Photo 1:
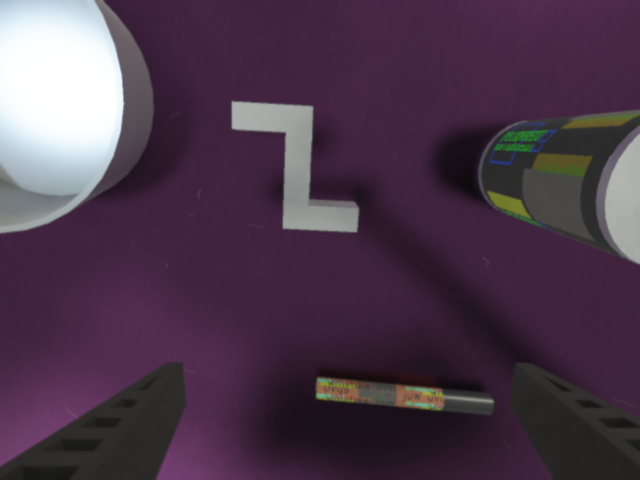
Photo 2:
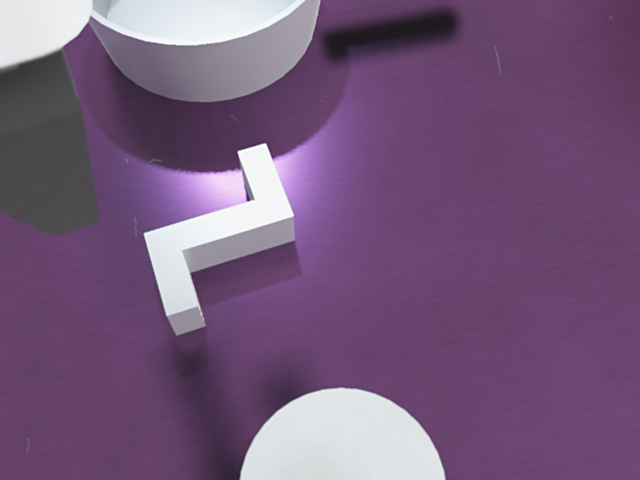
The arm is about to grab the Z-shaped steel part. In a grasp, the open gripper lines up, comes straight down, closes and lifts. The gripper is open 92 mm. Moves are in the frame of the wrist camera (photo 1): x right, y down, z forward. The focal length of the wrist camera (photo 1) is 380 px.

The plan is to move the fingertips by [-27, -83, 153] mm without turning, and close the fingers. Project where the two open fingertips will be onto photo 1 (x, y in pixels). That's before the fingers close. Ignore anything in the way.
[224, 177] and [359, 178]

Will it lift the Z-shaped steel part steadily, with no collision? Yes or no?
Yes

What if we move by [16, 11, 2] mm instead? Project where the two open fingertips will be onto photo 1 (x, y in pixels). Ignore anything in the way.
[243, 420] and [565, 420]

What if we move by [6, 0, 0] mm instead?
[206, 383] and [534, 384]
